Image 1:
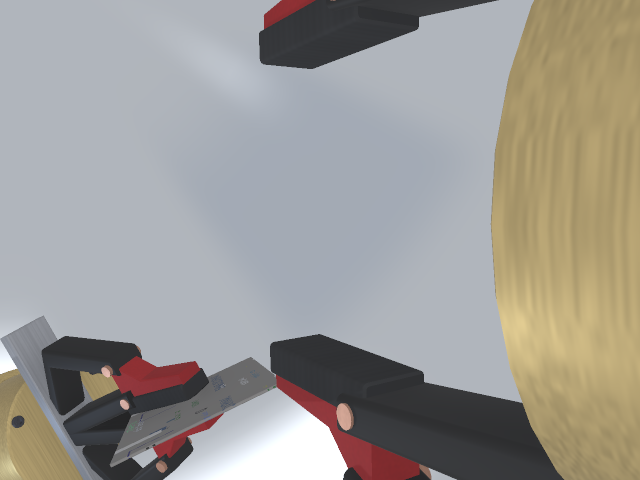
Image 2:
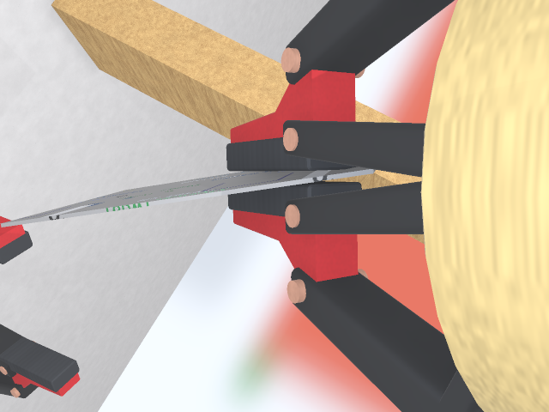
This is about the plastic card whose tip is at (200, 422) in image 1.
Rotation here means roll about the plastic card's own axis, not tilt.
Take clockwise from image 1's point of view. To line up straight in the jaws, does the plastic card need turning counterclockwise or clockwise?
counterclockwise
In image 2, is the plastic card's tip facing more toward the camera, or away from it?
away
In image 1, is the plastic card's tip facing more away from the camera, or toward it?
toward
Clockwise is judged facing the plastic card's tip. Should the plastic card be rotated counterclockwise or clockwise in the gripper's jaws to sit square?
counterclockwise
